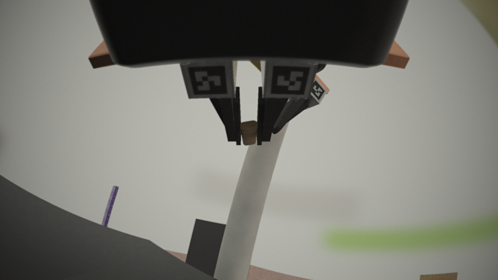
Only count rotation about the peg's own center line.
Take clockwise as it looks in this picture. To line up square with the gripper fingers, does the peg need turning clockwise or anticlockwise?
clockwise
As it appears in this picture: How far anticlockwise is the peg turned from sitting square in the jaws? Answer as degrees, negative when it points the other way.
10
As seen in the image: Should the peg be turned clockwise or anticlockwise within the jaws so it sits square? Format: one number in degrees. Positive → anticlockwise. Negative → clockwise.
-10
